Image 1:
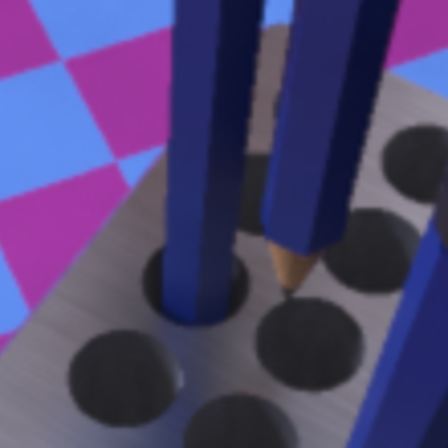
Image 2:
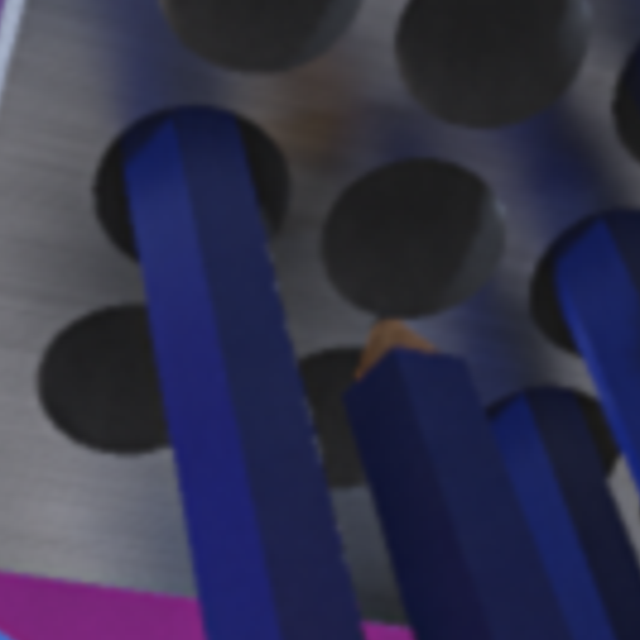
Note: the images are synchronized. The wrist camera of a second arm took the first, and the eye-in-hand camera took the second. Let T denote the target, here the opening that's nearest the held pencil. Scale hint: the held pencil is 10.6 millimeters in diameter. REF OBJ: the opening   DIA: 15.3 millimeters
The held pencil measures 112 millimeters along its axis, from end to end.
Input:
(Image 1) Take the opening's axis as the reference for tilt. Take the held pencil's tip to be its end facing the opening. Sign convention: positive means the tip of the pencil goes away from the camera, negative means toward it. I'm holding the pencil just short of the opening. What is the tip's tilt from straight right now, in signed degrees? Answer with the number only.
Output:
-5

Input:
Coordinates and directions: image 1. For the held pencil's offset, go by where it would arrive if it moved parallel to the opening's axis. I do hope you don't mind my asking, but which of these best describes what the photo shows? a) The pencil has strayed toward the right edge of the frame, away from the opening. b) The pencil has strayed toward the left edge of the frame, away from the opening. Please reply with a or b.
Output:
b

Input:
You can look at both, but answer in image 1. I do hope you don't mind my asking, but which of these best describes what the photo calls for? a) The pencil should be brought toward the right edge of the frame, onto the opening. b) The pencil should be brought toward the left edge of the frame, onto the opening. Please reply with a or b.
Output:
a
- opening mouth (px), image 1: (310, 343)
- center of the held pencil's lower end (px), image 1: (287, 295)
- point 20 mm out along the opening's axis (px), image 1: (332, 256)
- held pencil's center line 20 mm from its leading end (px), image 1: (309, 183)
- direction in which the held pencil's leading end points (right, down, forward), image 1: [-0.03, 0.50, 0.87]
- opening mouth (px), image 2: (413, 240)
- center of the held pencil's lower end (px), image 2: (382, 316)
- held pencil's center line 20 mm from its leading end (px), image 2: (428, 452)
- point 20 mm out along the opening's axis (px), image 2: (462, 384)
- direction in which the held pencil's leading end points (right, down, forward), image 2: [-0.22, -0.58, 0.78]
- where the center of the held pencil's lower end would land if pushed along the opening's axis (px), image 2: (360, 246)
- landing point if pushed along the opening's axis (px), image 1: (278, 337)
